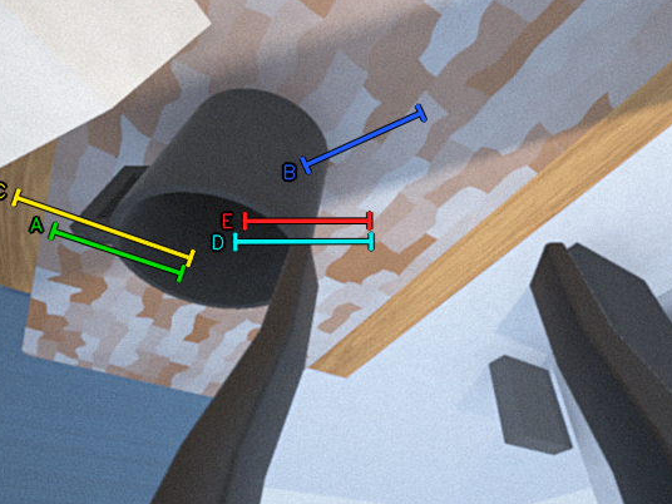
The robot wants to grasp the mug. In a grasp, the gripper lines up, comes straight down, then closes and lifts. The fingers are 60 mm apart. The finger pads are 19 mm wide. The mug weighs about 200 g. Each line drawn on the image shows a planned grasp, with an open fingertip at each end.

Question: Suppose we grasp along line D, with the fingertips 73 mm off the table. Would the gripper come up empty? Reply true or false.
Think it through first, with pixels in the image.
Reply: Open fingertips: (235, 241) and (371, 241)
Way in: clear.
The fingers overlap it by 7 mm from their tips.
Width at the pads: 4 mm
Once gripped, the pads press on it about 5° from head-on.
Weight: about 200 g
Center of mass: (233, 188), 44 mm horizontally from the middle of where it's gripped
The pads can hold that.
Answer: false
